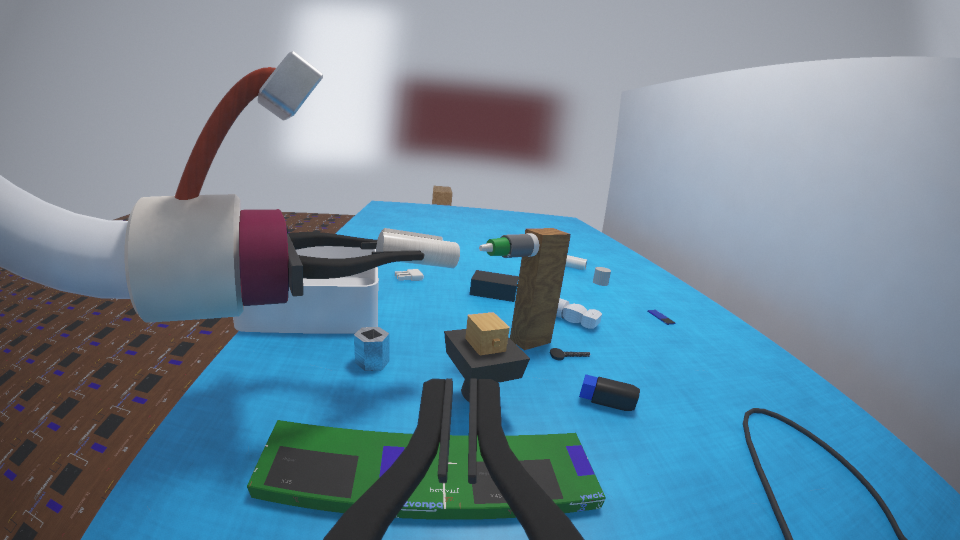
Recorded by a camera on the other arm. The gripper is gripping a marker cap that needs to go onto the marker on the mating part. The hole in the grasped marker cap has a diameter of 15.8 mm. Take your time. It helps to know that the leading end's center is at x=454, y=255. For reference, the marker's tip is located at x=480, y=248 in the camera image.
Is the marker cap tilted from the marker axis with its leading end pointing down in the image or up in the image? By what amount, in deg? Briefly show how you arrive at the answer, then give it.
Leading end at x=454, y=255
50 mm back along its center line: x=387, y=246
If it were straight, that would be at x=388, y=260
The difference has a component of 14.3 px up in the image
At about 1.5 px/mm, that's 14.3 / 1.5 = 9.5 mm
Its rear end leans asin(9.5 / 50) = 11° that way, so its leading end points down in the image
Answer: 11° down
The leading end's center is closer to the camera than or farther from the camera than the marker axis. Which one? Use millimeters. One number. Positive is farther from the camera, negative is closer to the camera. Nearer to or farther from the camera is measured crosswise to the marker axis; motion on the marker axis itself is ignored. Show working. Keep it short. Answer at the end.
Leading end at x=454, y=255, marker at x=480, y=248
Gap along the axis ≈ 28.1 mm
Pushed straight on, it lands at x=486, y=253
Its miss has a component of 5.3 px closer to the camera
Scale that way ≈ 0.73 px/mm
Offset = 5.3 / 0.73 = 7.3 mm
Answer: -7.3
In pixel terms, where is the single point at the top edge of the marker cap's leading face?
x=455, y=242
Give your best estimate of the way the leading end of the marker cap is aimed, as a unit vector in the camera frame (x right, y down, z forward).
[0.86, 0.11, 0.50]
